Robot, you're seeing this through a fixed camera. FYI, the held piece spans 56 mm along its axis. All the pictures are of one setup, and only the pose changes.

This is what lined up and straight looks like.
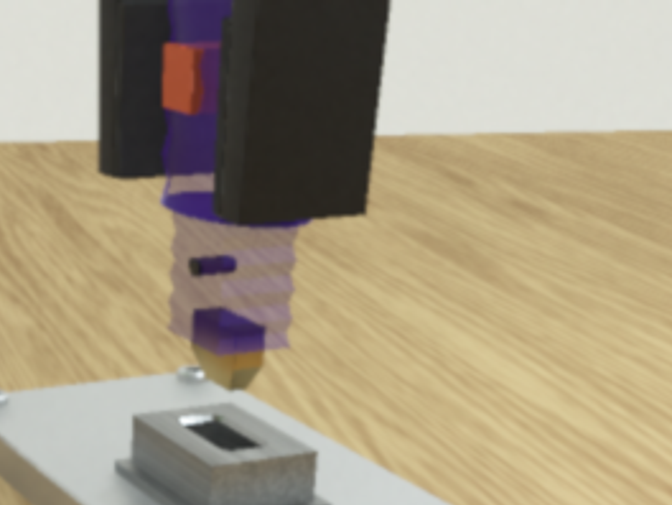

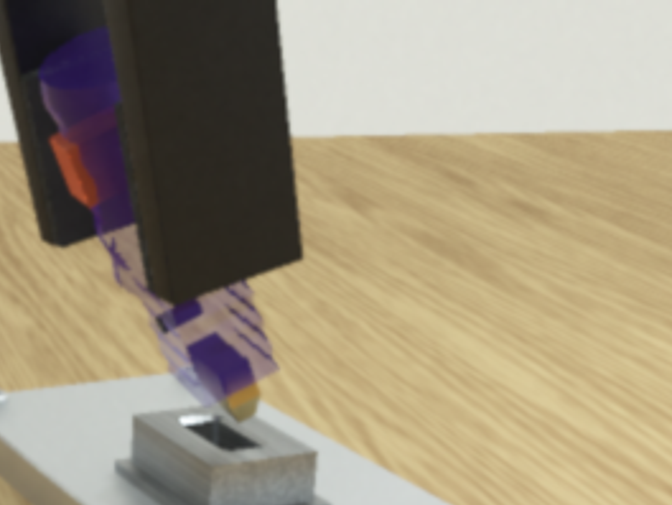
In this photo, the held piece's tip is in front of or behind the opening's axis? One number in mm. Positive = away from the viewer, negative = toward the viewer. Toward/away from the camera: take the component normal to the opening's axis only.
-3.1
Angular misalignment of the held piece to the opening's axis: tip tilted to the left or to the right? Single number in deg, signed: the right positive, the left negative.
21
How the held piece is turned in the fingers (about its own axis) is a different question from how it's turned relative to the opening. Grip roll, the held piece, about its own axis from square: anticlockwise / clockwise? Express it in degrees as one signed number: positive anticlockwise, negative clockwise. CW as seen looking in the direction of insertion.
-8

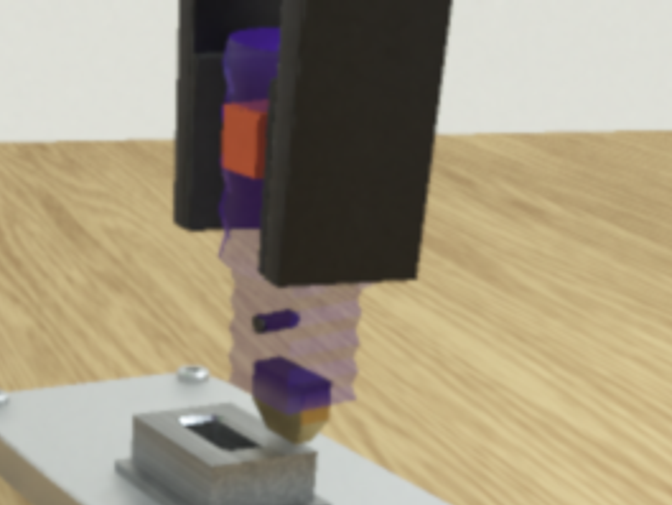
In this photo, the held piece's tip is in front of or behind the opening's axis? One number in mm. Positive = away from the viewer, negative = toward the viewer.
-3.1
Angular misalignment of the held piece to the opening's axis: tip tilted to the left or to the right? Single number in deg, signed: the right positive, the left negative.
2
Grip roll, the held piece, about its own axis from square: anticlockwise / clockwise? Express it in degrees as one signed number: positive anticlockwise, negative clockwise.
12

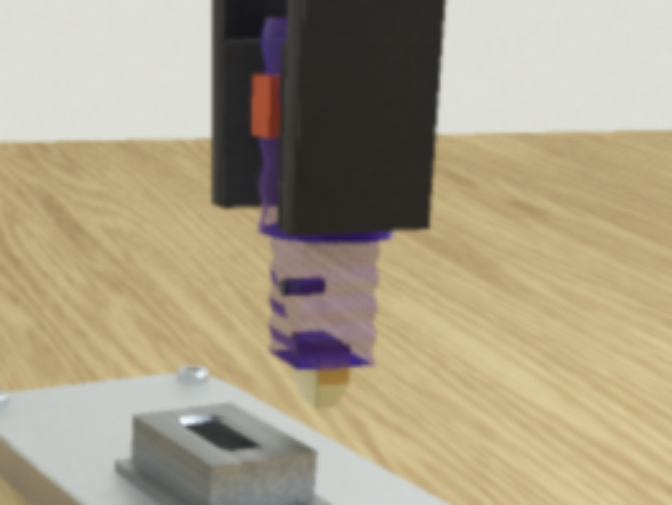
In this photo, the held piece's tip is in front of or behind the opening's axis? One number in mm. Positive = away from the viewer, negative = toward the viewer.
7.7
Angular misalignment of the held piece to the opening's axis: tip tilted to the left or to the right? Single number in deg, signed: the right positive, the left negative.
3
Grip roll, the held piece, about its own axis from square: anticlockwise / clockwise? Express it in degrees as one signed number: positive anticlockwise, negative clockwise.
0

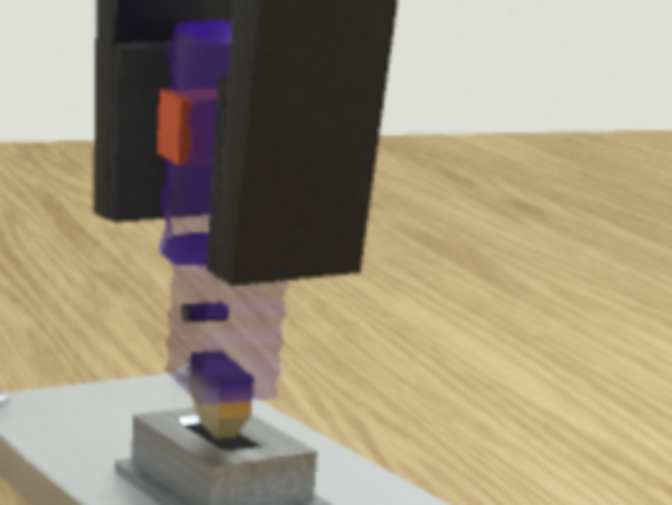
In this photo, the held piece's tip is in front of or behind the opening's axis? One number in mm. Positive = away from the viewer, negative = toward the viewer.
-4.1
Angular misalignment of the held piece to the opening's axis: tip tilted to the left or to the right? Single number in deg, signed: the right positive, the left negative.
-1
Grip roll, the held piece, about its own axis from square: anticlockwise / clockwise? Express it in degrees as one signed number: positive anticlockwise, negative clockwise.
-8

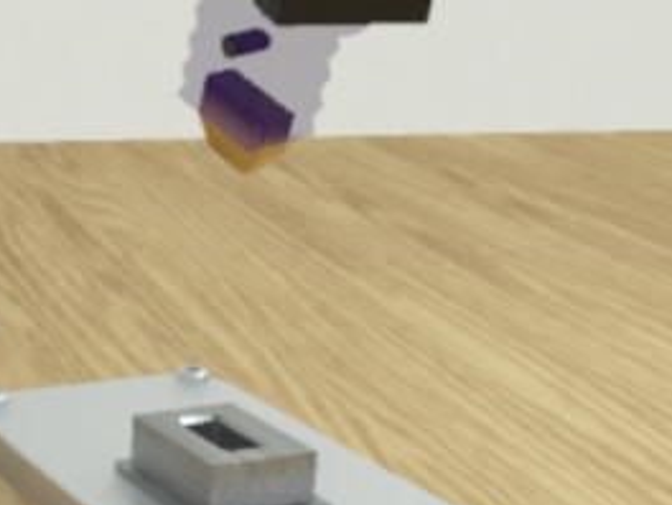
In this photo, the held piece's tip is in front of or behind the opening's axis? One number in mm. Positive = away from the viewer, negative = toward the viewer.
-1.9
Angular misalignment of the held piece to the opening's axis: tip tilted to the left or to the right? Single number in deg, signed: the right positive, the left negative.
-10

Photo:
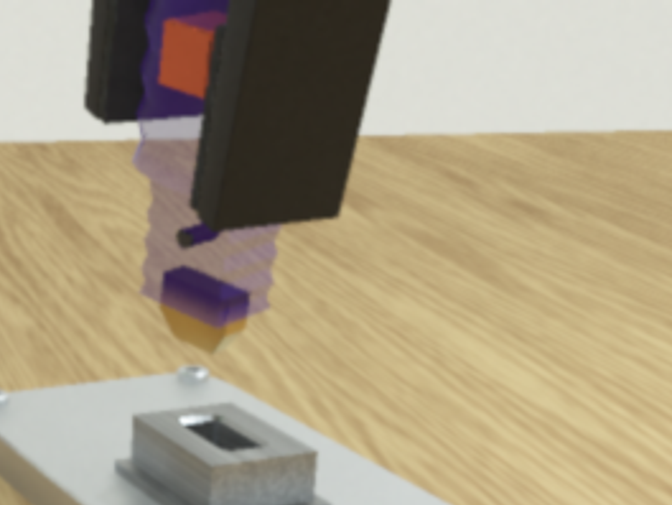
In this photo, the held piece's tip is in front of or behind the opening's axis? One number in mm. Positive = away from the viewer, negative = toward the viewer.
6.7
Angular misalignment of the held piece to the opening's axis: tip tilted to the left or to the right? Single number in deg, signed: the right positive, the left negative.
-4
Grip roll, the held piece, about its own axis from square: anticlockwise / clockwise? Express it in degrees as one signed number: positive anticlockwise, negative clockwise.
20
